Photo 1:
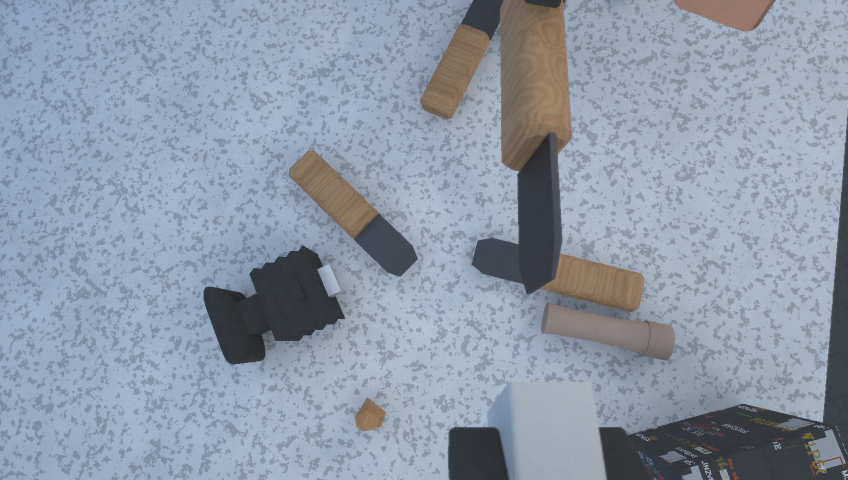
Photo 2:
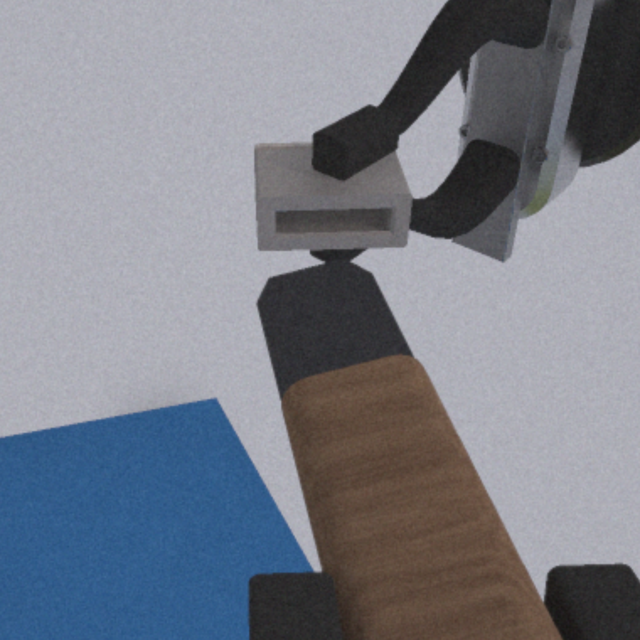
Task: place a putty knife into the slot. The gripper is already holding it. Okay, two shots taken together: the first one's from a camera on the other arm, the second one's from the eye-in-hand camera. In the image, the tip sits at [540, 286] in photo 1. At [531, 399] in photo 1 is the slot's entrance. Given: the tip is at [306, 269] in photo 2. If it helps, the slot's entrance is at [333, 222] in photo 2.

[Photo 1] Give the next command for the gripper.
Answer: Tilt the putty knife's tail end 4° to the left and 6° further from the camera, pivoting on its tip. Turn it 11° clockwise, as seen from its tail end. Shift the putty knife 4.5 mm to the left and 9.5 mm nearer to the camera. Then slide it straight in.
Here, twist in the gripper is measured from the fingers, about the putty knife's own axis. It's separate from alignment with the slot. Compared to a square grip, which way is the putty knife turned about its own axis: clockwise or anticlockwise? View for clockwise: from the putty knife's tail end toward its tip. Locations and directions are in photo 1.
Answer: Anticlockwise
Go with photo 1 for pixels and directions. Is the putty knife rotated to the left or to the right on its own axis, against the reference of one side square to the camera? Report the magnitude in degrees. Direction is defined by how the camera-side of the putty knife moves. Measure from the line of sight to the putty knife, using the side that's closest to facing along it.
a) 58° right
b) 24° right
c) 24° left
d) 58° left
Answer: b
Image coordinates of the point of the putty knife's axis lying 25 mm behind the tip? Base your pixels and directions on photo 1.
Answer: [536, 194]
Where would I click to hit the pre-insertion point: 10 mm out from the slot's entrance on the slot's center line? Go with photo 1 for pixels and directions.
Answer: [526, 350]
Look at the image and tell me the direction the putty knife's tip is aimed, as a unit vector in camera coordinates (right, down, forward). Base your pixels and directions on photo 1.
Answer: [-0.05, 0.93, -0.35]
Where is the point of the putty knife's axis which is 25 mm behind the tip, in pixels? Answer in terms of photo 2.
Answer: [335, 347]
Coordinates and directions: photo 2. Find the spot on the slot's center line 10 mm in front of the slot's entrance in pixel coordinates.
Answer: [338, 247]
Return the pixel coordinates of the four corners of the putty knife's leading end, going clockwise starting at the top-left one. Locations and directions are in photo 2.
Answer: [268, 277], [344, 258], [344, 262], [269, 281]
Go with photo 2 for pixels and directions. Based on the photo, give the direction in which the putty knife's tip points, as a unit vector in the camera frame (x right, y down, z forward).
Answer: [-0.13, -0.53, 0.84]
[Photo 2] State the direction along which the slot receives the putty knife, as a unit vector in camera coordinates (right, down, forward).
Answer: [-0.02, -0.58, 0.82]
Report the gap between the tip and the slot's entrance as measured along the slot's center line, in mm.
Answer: 27.8
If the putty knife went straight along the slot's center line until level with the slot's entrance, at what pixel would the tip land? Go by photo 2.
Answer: [297, 198]
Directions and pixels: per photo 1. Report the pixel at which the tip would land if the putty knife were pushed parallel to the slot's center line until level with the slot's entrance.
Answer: [554, 406]
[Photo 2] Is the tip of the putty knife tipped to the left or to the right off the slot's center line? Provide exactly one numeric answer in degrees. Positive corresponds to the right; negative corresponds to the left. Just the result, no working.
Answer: -7
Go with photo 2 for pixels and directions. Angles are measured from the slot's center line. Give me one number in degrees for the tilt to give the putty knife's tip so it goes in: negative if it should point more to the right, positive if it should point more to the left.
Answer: -7°
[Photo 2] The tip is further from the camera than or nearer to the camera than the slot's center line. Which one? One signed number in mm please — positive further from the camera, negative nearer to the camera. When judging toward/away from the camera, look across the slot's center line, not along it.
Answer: -7.8
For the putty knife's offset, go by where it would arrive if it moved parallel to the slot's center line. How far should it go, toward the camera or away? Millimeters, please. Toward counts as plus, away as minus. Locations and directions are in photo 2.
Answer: -7.8 mm
